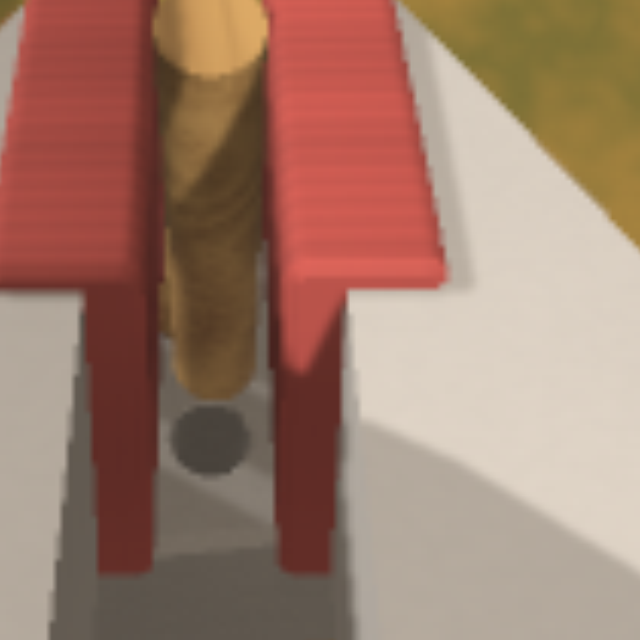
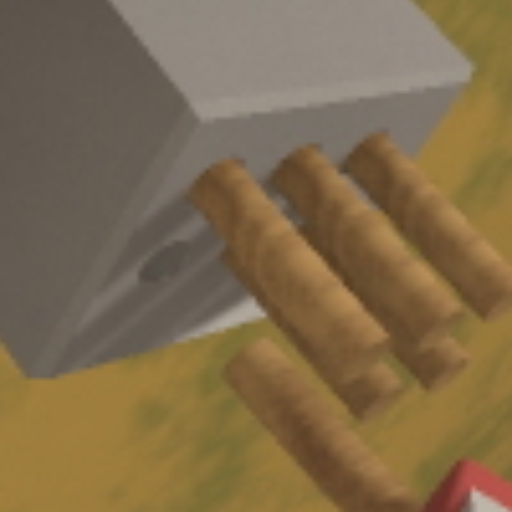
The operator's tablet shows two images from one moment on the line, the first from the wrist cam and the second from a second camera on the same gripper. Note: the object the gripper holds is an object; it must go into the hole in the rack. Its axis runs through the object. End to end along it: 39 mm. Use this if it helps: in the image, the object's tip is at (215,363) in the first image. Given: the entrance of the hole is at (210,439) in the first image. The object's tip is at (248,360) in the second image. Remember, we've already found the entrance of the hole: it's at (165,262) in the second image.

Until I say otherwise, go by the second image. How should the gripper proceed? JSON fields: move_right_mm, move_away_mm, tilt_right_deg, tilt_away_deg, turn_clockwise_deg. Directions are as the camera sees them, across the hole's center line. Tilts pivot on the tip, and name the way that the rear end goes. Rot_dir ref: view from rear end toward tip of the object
{"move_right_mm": -0.3, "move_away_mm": 0.5, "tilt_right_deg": -1, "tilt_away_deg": 6, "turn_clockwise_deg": 0}
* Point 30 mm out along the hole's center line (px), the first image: (246,214)
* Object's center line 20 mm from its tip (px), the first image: (213,220)
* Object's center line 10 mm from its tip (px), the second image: (321,443)
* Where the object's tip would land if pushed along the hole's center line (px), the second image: (166,258)
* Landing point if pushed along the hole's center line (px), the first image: (203,441)

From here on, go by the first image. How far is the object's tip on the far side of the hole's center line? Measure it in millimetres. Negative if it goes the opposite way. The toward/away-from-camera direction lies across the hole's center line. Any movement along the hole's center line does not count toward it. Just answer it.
-0.3
